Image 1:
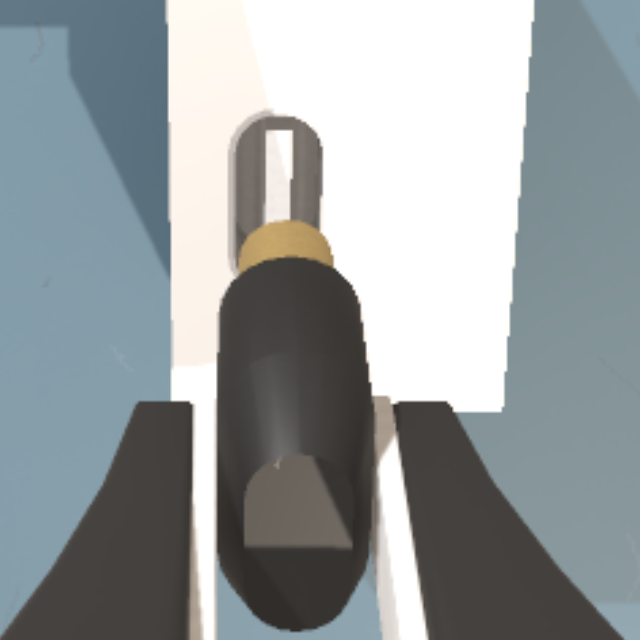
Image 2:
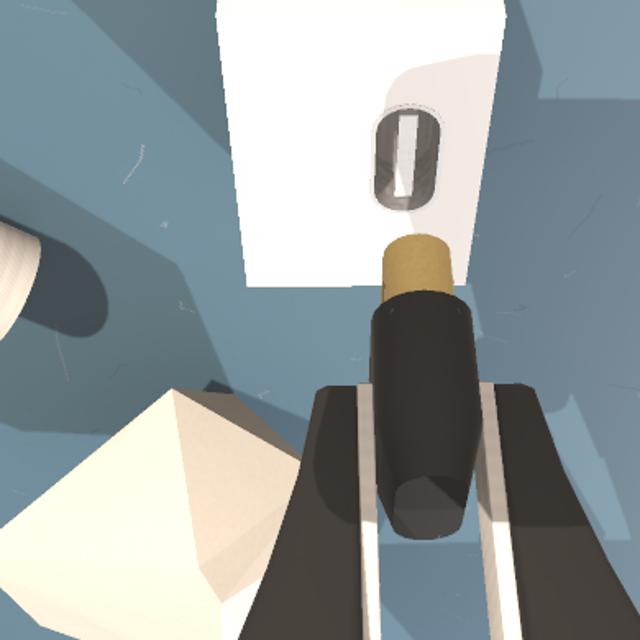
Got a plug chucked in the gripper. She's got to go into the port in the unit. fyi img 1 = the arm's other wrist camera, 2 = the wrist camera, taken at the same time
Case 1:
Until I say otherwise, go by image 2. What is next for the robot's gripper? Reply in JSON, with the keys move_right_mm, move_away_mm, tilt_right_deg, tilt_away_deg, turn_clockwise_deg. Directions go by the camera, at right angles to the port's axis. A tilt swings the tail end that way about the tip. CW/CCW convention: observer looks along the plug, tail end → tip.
{"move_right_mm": 0.0, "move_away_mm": -0.1, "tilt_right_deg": 0, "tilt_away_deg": 0, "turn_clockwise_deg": 0}
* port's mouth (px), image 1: (278, 205)
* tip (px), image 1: (285, 316)
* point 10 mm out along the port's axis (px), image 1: (281, 263)
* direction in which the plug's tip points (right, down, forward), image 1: [0.00, -0.40, 0.92]
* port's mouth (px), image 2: (406, 162)
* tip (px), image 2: (414, 282)
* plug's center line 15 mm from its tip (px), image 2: (422, 399)
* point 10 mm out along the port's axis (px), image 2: (410, 225)
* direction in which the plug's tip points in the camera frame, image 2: [-0.03, -0.80, 0.59]
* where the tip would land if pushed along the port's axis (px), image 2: (406, 162)
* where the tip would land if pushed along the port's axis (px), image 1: (278, 204)
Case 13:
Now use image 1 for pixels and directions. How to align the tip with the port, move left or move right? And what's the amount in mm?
0.0 mm
